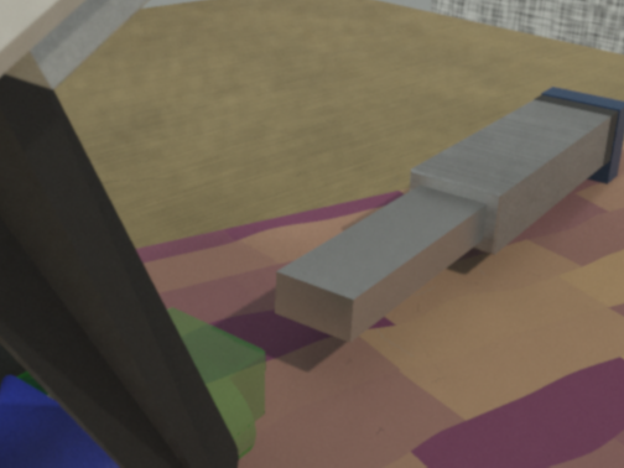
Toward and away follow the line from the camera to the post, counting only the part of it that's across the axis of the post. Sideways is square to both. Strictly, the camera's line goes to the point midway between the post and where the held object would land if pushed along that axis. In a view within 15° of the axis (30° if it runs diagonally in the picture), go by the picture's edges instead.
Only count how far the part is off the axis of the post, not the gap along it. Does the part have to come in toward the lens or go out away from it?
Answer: in
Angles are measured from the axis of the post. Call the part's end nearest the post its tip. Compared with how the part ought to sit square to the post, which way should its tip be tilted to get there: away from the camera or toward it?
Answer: Away from the camera
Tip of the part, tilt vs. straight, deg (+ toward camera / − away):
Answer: 4°
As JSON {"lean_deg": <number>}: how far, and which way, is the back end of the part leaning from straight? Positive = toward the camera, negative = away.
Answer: {"lean_deg": -4}
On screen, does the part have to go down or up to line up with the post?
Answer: Down
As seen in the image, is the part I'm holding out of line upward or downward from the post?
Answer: upward
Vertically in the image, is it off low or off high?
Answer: High
